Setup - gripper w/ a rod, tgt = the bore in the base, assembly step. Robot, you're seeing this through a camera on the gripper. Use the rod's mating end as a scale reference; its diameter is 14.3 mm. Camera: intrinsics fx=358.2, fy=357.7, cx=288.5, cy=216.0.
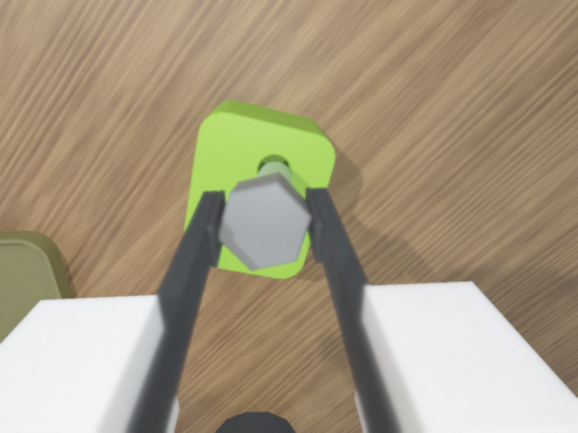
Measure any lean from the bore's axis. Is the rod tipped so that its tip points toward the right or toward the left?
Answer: Its tip points toward the right.
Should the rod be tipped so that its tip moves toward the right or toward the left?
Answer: Its tip should move toward the left.
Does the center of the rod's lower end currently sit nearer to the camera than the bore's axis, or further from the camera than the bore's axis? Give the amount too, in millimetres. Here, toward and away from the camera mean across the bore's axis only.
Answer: 0 mm
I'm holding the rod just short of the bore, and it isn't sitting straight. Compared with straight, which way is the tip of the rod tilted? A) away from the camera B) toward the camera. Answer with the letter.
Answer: A
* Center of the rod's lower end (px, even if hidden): (275, 177)
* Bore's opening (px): (274, 171)
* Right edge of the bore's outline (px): (290, 170)
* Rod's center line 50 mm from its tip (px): (269, 204)
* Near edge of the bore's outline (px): (273, 155)
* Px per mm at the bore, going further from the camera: 2.1
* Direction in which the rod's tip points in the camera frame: [0.00, -0.27, 0.96]
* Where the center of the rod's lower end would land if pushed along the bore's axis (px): (274, 172)
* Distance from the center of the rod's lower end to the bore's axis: 0 mm
